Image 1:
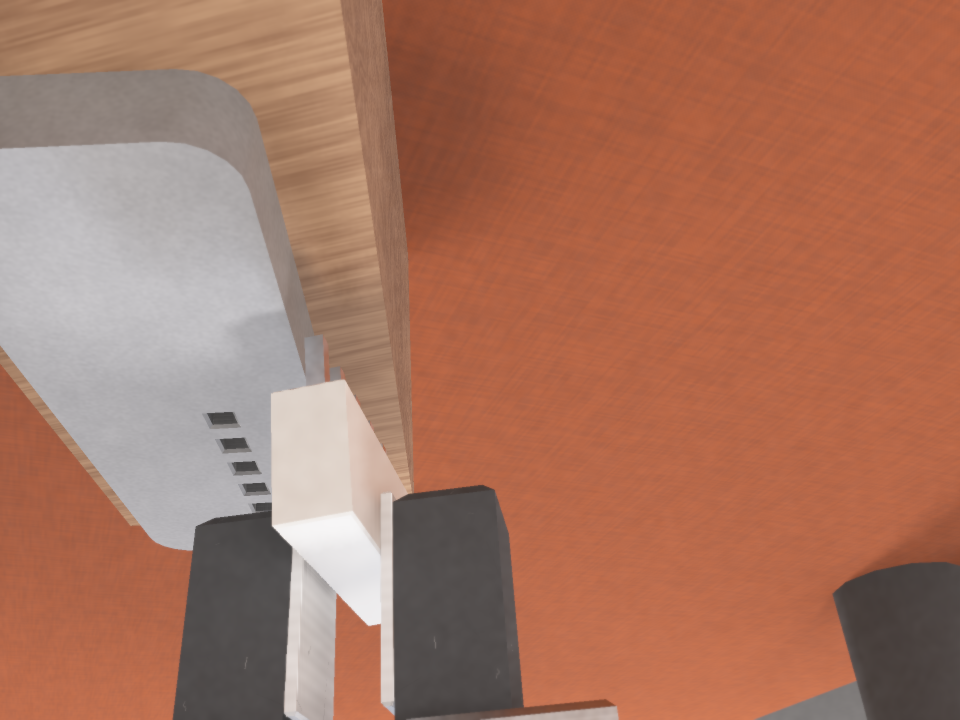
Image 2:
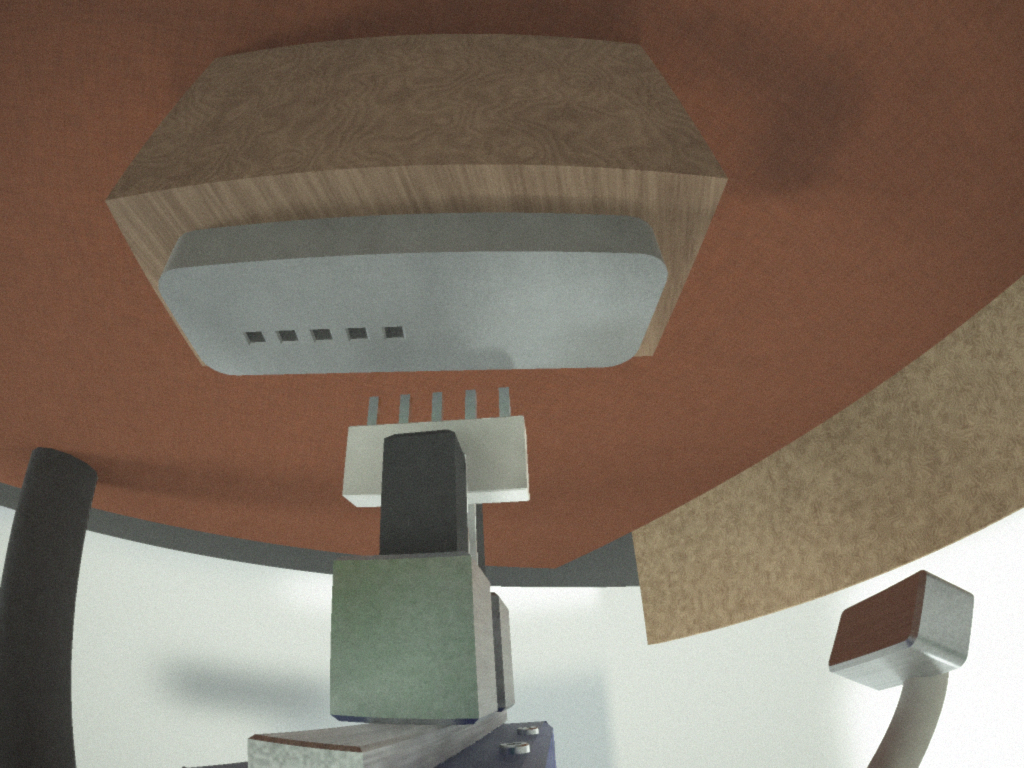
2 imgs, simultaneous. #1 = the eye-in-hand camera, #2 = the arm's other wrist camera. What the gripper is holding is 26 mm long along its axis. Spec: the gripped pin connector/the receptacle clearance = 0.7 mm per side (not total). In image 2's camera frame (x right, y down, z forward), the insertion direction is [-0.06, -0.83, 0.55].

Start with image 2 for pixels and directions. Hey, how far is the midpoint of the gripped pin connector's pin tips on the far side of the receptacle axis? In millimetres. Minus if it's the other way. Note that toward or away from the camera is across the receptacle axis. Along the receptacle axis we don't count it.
+15.5

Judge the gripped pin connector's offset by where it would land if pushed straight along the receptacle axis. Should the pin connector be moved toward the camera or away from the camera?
toward the camera

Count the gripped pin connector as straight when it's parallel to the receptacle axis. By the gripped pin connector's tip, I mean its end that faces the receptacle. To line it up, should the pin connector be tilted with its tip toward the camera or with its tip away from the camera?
Tilt it 4° with its tip away from the camera.

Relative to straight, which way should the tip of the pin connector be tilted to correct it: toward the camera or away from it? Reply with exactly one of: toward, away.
away

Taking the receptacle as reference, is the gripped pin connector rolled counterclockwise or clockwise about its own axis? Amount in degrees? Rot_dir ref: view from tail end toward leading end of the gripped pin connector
Counterclockwise, 9°
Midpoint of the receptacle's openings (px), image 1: (244, 468)
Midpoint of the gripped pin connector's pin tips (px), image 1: (349, 400)
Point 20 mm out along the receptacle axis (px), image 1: (234, 584)
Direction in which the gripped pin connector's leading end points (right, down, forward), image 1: [-0.13, -0.84, 0.53]
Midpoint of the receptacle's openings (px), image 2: (322, 336)
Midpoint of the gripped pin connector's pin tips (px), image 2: (438, 394)
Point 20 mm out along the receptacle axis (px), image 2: (309, 416)
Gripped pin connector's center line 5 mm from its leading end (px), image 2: (437, 413)
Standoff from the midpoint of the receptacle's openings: 2.8 mm
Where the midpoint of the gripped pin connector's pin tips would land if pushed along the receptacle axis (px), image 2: (438, 384)
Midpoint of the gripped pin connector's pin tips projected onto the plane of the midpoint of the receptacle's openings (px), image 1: (350, 383)

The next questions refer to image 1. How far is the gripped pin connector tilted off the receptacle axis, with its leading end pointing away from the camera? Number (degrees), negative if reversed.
-1
